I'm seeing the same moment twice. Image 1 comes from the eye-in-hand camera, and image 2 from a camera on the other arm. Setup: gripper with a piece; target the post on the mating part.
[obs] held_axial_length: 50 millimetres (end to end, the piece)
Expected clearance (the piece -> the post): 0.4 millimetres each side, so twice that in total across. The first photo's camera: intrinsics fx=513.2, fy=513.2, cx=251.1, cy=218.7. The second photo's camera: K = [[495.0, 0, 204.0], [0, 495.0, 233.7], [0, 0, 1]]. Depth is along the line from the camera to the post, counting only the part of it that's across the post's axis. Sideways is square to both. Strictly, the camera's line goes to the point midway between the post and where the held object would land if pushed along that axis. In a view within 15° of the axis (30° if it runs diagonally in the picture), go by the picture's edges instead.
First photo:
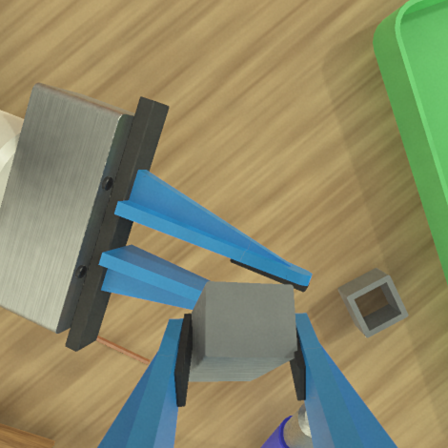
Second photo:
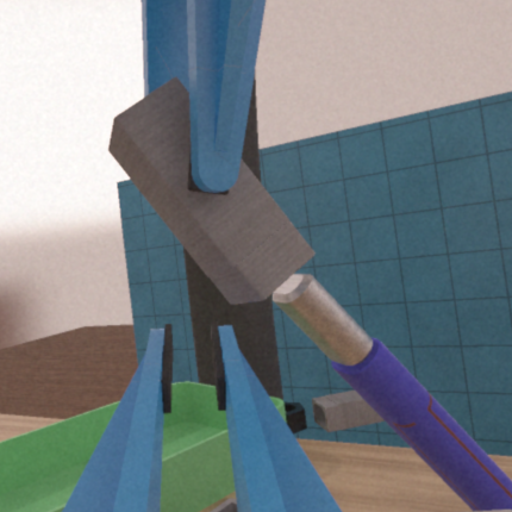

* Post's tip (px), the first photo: [326, 417]
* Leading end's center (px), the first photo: [216, 354]
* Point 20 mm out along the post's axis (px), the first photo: [342, 404]
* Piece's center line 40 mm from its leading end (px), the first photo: [242, 327]
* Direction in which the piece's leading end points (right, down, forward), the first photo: [-0.23, 0.40, 0.89]
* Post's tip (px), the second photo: [287, 283]
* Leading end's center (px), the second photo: [270, 281]
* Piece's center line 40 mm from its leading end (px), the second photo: [165, 148]
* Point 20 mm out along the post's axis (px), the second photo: [246, 240]
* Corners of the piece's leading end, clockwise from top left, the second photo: [230, 305], [276, 265], [317, 252], [263, 301]
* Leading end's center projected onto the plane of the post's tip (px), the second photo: [321, 334]
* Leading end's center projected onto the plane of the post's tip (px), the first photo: [213, 370]
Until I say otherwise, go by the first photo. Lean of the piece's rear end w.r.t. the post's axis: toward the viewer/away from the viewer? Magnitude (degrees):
Toward, 3 deg
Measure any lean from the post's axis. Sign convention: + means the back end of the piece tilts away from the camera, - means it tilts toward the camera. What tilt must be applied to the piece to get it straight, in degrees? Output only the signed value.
+3
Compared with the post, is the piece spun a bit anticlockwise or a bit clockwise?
anticlockwise
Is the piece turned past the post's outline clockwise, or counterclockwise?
counterclockwise
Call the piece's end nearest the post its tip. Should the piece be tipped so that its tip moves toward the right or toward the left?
Its tip should move toward the right.
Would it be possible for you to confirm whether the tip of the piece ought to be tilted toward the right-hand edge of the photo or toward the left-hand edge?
It ought to be tilted toward the right-hand edge.
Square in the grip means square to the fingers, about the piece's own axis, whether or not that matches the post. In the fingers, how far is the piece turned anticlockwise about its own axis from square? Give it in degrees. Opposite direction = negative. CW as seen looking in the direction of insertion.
-1
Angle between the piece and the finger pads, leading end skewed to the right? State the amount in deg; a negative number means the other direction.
-12
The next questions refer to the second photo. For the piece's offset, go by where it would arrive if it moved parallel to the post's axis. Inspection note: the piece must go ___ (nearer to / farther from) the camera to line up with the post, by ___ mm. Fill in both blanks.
Farther from, 42 mm
